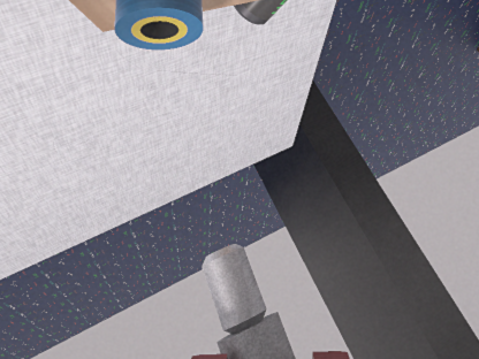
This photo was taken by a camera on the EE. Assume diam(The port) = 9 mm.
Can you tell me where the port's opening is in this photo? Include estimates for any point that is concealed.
(159, 30)

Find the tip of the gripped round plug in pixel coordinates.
(220, 250)

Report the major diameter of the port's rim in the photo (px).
39 px

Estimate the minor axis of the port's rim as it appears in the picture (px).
18 px

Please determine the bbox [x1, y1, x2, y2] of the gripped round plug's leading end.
[205, 243, 235, 257]

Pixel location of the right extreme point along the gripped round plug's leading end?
(235, 243)

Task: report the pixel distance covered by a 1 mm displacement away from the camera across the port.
2.1

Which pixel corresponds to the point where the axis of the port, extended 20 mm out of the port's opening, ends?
(159, 110)

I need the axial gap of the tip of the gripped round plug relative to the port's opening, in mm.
49.4 mm

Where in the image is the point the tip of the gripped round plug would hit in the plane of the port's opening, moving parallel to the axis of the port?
(209, 28)

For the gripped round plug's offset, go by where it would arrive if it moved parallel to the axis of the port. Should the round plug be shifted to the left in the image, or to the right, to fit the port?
It should be shifted to the left.

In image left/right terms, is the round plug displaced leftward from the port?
No

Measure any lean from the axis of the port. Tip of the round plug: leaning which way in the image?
Left

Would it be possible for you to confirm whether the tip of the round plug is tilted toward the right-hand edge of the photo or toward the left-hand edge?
It is tilted toward the left-hand edge.
